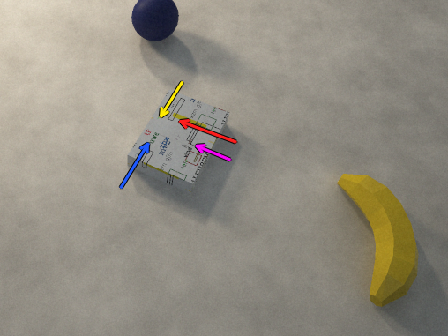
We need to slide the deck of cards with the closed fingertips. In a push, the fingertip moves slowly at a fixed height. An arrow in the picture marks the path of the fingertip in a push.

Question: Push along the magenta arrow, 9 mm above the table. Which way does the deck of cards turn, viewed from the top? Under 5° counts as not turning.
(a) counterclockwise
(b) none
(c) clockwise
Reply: b
